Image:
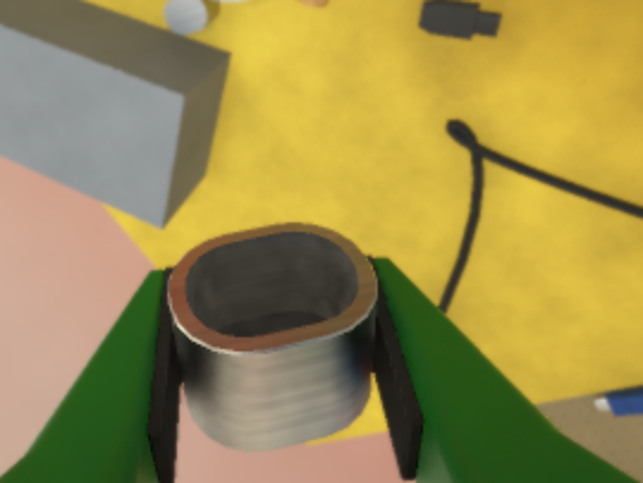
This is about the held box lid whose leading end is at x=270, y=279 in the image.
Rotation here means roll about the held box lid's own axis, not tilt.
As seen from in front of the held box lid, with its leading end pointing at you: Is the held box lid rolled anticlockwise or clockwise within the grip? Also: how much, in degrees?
anticlockwise, 12 degrees
